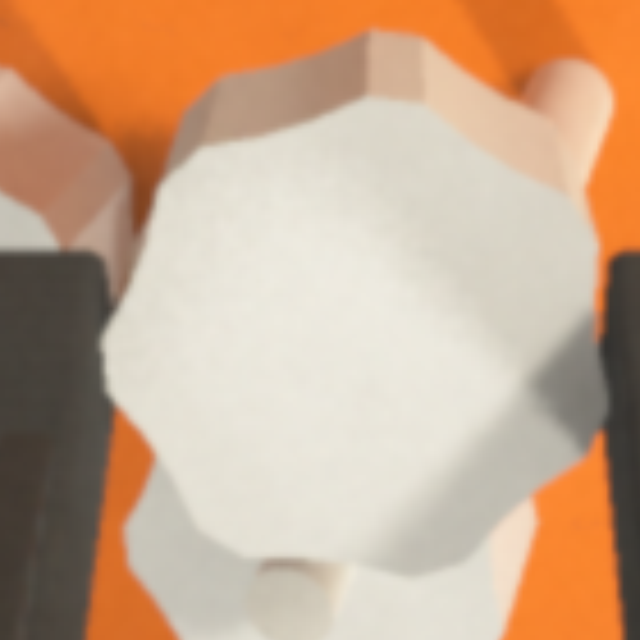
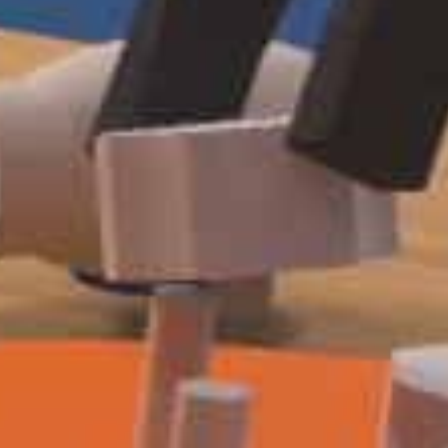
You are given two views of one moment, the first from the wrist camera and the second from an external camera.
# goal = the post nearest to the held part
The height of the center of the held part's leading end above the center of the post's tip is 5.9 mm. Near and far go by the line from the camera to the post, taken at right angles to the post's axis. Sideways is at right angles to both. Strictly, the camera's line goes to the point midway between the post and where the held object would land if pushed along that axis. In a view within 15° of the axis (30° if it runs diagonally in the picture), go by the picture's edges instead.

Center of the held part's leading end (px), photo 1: (364, 252)
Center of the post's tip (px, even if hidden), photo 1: (520, 215)
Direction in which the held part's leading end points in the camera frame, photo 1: [0.00, -0.17, 0.99]
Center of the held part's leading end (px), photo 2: (250, 266)
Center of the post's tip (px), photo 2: (185, 292)
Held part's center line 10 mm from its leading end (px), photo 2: (244, 180)
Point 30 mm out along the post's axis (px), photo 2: (216, 44)
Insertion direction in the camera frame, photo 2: [-0.13, 0.99, 0.10]
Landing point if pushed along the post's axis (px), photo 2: (244, 315)
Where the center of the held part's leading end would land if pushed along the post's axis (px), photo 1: (383, 218)
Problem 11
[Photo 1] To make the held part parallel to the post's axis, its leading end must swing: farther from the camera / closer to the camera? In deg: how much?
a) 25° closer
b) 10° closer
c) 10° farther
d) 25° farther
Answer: b
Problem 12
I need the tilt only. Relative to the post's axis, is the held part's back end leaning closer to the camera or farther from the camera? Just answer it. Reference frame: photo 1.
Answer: Closer
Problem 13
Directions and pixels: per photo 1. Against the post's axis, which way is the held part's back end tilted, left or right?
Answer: Right
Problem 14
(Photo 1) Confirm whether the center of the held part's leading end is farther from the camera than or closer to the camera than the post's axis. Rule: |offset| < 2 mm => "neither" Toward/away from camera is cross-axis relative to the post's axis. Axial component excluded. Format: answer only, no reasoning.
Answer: Farther
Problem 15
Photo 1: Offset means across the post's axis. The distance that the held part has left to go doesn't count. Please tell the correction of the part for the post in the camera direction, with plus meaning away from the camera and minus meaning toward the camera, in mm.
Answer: -5.7 mm
